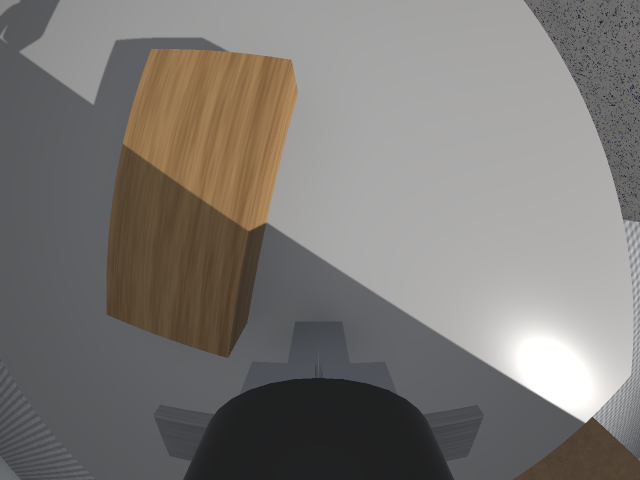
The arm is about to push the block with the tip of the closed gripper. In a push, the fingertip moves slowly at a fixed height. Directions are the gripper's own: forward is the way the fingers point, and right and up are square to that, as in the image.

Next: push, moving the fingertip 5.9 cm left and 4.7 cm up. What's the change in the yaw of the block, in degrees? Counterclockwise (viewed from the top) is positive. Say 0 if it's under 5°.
-39

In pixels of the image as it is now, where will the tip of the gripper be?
[190, 243]

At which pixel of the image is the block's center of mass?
[194, 197]

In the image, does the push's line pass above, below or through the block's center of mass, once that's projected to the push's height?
Below it

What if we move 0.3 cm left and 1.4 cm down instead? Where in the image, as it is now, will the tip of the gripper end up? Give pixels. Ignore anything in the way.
[311, 367]

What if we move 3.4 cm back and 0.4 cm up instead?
[318, 374]

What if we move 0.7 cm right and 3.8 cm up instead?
[334, 265]
